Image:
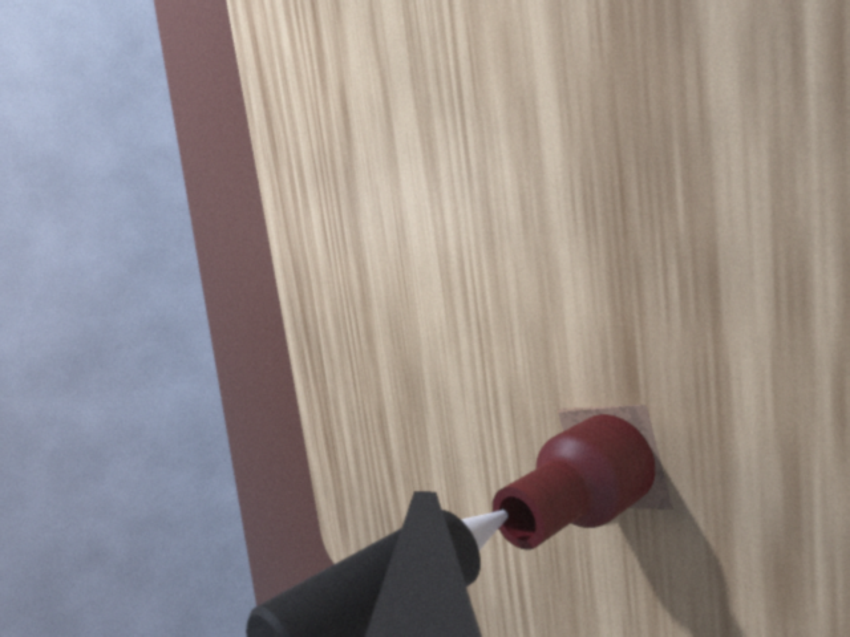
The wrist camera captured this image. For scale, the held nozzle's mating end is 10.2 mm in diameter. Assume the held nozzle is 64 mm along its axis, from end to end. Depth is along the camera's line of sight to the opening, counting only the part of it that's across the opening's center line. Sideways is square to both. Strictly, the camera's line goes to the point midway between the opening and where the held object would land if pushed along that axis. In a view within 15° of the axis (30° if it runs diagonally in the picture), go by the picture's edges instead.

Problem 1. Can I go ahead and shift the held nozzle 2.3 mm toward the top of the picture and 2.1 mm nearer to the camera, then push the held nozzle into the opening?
Not yet. That move goes the wrong way. Move the held nozzle 2.3 mm toward the bottom of the picture and 2.1 mm nearer to the camera. Then guide it straight in.
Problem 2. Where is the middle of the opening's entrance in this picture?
(517, 518)
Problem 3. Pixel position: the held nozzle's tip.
(503, 514)
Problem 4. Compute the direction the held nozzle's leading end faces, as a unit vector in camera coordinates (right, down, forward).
[0.70, -0.19, 0.69]
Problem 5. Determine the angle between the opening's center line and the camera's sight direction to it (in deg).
46.3 degrees
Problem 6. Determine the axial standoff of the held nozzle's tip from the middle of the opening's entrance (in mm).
1.1 mm
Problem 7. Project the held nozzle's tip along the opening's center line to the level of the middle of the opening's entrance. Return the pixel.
(506, 512)
